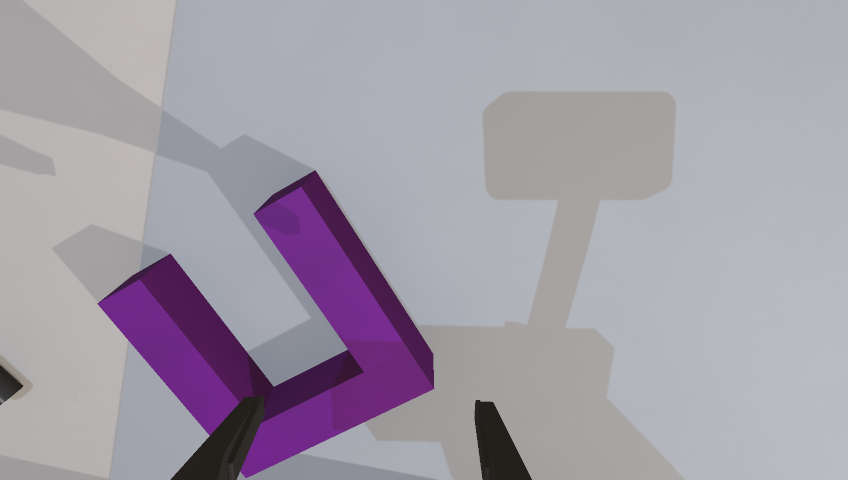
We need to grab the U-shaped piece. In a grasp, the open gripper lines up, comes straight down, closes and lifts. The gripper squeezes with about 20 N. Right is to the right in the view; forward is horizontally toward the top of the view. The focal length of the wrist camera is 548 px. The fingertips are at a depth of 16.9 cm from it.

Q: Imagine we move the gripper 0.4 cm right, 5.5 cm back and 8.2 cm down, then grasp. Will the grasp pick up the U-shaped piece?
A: No
